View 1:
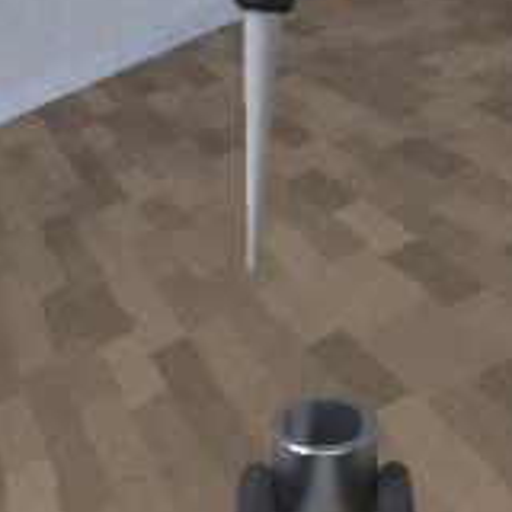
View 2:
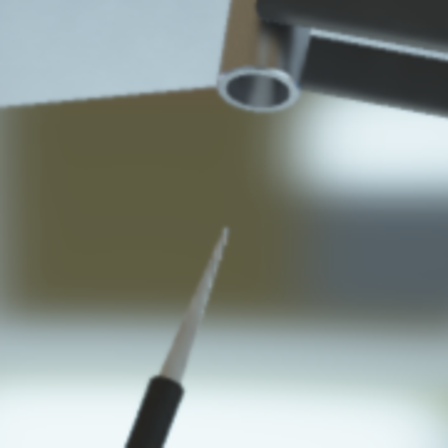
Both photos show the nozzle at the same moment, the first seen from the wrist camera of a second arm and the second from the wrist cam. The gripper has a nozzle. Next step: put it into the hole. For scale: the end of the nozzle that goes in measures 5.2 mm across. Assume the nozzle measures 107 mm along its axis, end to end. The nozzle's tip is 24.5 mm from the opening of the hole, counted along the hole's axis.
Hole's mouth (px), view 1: (324, 422)
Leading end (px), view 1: (251, 269)
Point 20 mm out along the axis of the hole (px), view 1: (324, 304)
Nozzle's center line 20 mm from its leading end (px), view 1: (258, 126)
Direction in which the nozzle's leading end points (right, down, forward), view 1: [-0.08, 0.94, 0.32]
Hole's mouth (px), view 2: (257, 91)
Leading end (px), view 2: (226, 228)
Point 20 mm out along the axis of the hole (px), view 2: (241, 190)
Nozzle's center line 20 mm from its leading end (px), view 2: (193, 315)
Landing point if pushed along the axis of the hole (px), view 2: (245, 115)
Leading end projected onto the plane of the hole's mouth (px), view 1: (258, 414)

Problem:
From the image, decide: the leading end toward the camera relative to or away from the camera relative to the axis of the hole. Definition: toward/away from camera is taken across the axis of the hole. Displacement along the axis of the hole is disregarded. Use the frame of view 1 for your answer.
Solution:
Away

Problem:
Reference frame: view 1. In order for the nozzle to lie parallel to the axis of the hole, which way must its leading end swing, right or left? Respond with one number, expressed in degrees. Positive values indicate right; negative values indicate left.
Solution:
4.5

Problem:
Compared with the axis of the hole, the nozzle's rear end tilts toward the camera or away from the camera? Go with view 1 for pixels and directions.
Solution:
Away

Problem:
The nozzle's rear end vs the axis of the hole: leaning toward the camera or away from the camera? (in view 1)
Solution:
Away
